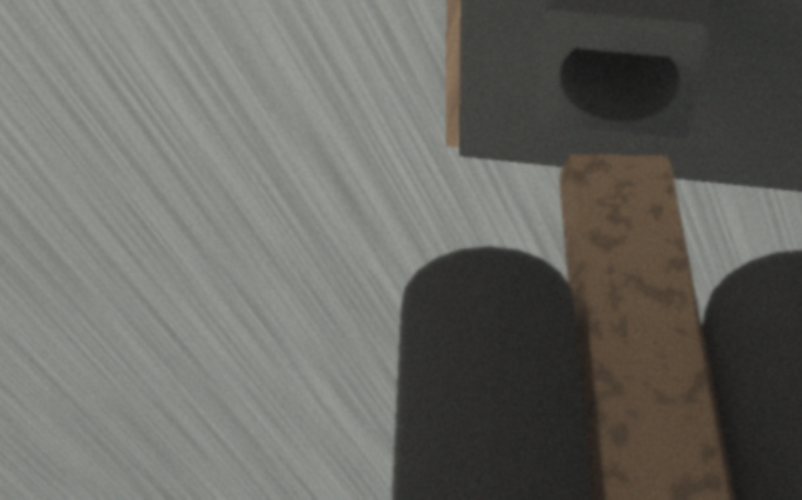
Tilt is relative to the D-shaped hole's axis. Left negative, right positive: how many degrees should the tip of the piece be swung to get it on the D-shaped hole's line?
8°
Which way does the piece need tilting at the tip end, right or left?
Right
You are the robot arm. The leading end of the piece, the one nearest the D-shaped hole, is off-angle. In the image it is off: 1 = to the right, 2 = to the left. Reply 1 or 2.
2
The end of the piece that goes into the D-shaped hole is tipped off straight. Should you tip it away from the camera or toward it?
toward
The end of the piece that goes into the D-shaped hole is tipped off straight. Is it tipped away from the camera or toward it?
away
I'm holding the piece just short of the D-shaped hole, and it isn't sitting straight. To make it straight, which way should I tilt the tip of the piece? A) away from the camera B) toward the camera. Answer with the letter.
B
